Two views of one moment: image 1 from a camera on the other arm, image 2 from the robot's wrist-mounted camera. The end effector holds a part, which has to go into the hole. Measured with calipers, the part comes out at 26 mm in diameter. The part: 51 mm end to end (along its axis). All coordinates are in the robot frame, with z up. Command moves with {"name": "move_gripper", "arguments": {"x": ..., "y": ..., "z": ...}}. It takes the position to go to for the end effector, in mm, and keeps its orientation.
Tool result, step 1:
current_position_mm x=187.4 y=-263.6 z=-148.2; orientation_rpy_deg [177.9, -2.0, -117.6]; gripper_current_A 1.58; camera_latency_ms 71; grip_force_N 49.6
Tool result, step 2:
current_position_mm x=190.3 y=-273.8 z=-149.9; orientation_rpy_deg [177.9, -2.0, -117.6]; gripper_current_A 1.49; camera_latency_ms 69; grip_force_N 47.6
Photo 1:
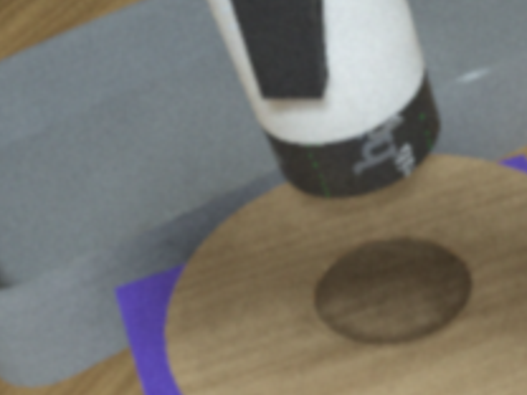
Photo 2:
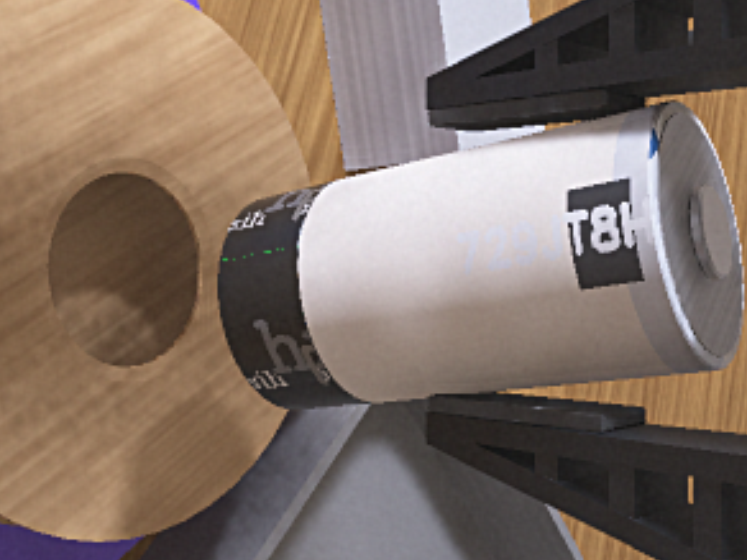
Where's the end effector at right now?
x=190.3 y=-273.8 z=-149.9

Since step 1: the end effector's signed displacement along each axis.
x=2.9 y=-10.2 z=-1.7

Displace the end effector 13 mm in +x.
{"name": "move_gripper", "arguments": {"x": 203.3, "y": -273.8, "z": -149.9}}

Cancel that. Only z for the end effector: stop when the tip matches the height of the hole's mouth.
{"name": "move_gripper", "arguments": {"x": 190.3, "y": -273.8, "z": -175.6}}
